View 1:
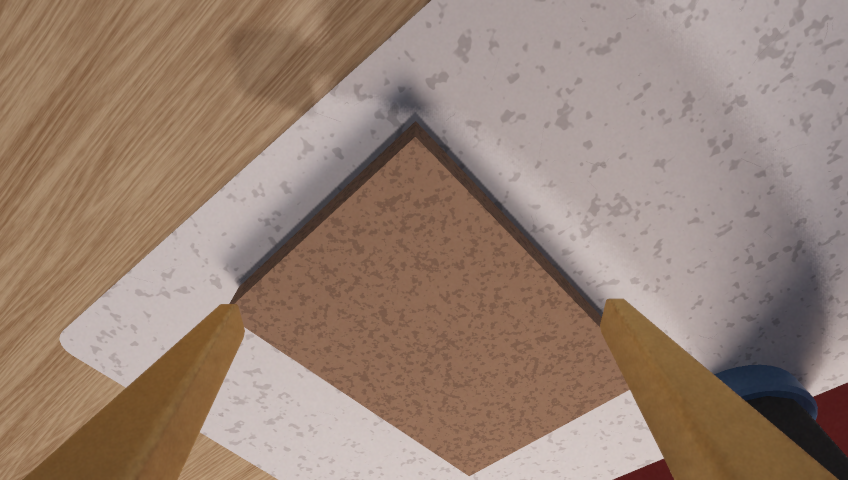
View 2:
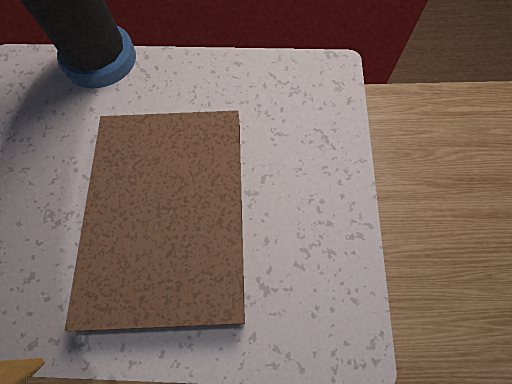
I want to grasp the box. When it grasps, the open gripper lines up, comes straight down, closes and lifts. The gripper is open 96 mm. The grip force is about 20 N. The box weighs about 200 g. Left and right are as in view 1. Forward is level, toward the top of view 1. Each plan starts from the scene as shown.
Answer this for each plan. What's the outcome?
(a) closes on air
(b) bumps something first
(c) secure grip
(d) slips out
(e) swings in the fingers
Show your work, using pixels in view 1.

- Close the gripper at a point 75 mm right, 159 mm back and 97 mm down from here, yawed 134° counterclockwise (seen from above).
Open fingertips: (491, 371) and (583, 443)
Their height above the table: 34 mm
Way in: clear.
Between the pads: nothing. They close 9 mm short of it.
Answer: a

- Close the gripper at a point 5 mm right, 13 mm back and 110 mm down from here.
Open fingertips: (332, 190) and (528, 187)
Their height above the table: 21 mm
Way in: clear.
The fingers overlap it by 4 mm from their tips.
They meet a corner or a slope.
That's too steep for friction to hold.
Answer: d
